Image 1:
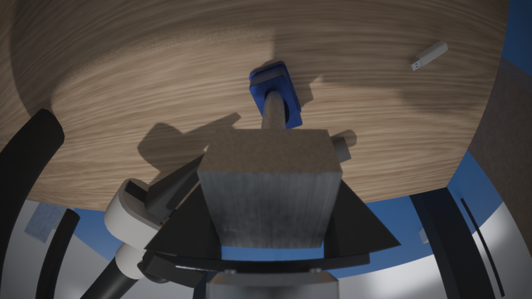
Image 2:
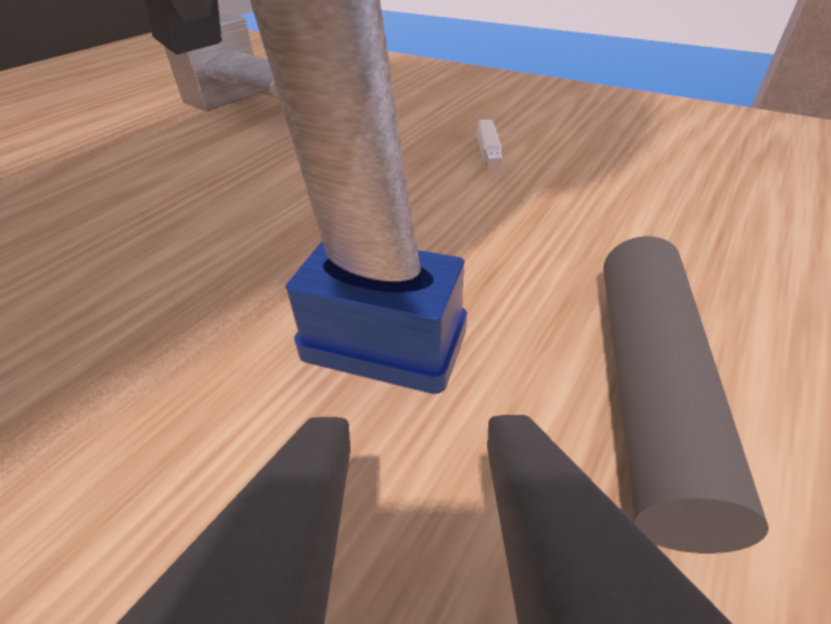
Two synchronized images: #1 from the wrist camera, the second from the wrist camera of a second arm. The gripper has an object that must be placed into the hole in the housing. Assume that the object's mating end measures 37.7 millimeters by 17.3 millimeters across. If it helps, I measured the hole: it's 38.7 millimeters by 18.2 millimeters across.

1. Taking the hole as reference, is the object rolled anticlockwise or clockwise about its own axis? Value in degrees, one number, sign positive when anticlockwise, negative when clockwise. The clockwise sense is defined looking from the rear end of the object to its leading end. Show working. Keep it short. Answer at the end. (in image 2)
Across its leading end, its midline runs from [354, 273] to [386, 247]
Matched to the hole, that would run from [361, 274] to [379, 246]
So it's rolled about 20° clockwise
=> -20
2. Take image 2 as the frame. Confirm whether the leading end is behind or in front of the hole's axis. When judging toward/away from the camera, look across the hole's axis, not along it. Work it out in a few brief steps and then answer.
Image 2: leading end at [370, 260], hole at [377, 271]
Image 1: leading end at [274, 111], hole at [277, 107]
Let g be the gap along the axis, d the offset away from image 2's camera, and s the offset to the right in image 2
s ≈ -1.6 mm
In image 2 it looks 3.9 mm out along the axis: 0.79 g + 0.61 d = 3.9
In image 1 it looks 3.9 mm out along the axis: 0.49 g - 0.58 d + 0.65 s = 3.9
Solving: g = 7.0 mm, d = -2.6 mm
=> In front
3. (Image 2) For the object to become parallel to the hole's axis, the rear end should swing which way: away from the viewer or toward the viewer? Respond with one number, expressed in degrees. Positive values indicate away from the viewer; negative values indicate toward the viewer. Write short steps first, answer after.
Leading end at [370, 260]
50 mm back along its center line: [332, 94]
If it were straight, that would be at [352, 94]
The difference has a component of 3.0 px away from the viewer
At about 1.38 px/mm, that's 3.0 / 1.38 = 2.2 mm
Its rear end leans asin(2.2 / 50) = 3° that way, so its leading end points toward the viewer
=> -3
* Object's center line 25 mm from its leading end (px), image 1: [273, 126]
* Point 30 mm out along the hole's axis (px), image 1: [278, 126]
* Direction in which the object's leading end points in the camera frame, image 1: [0.05, -0.57, 0.82]
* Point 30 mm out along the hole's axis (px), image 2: [368, 189]
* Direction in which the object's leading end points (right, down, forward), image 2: [0.13, 0.75, 0.65]
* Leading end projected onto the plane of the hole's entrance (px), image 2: [372, 277]
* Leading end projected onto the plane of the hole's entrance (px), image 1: [273, 107]
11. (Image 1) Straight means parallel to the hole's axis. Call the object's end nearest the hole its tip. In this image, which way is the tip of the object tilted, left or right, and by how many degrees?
Right, 2 degrees
